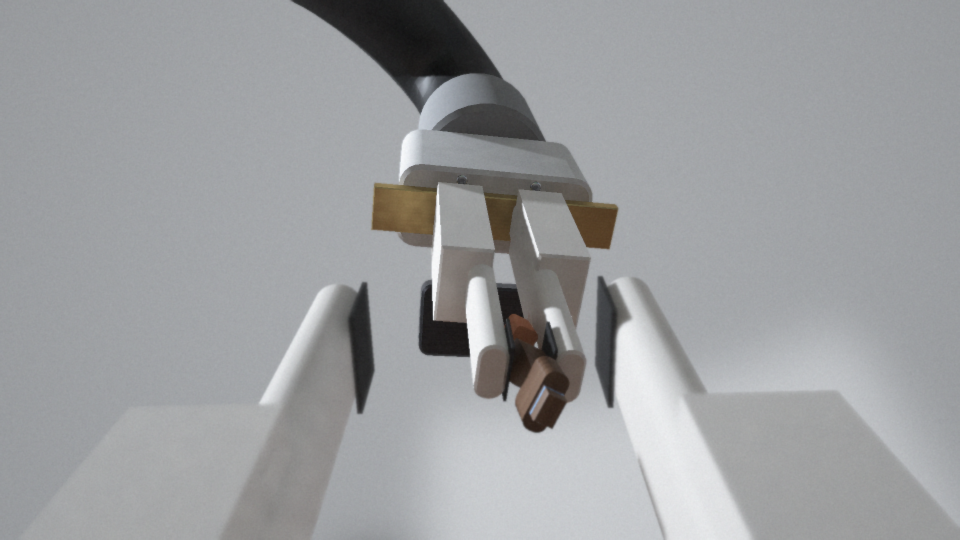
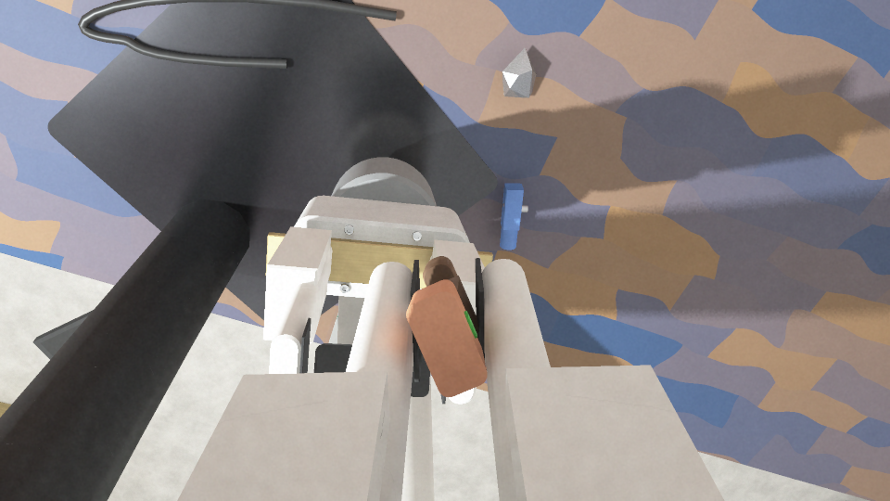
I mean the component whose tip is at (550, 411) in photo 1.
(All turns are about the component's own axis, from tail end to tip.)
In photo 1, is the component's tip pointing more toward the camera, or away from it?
Toward
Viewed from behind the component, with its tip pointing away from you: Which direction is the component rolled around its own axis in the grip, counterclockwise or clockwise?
Counterclockwise
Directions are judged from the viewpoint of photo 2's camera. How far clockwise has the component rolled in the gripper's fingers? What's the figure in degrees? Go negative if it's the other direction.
-22
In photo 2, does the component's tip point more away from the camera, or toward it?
Away
